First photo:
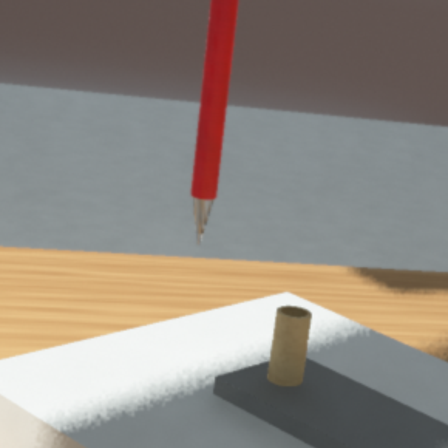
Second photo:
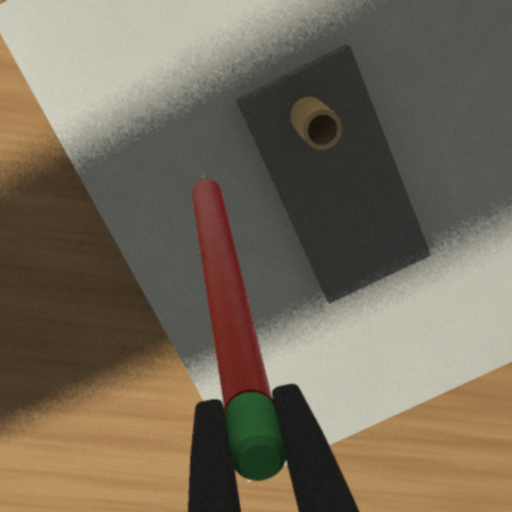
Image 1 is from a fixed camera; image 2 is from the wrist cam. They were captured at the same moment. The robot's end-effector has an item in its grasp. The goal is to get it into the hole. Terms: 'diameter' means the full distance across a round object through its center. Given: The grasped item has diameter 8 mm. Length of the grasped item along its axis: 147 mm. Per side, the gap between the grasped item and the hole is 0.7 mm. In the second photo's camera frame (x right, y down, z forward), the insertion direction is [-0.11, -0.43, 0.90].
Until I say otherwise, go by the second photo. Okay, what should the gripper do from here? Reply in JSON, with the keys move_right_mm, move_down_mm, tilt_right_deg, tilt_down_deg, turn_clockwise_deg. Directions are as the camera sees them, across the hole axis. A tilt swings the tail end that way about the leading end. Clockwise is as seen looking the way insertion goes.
{"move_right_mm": 39.0, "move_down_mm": -7.3, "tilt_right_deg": 1, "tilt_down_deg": -3, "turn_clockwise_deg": 0}
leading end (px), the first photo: (198, 244)
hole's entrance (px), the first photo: (294, 312)
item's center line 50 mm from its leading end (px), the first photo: (215, 87)
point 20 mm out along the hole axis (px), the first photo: (302, 256)
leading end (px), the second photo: (203, 176)
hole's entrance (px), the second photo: (322, 129)
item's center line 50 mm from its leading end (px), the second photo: (215, 236)
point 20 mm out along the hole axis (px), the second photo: (335, 142)
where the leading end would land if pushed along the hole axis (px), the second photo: (196, 156)
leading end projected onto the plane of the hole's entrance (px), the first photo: (189, 322)
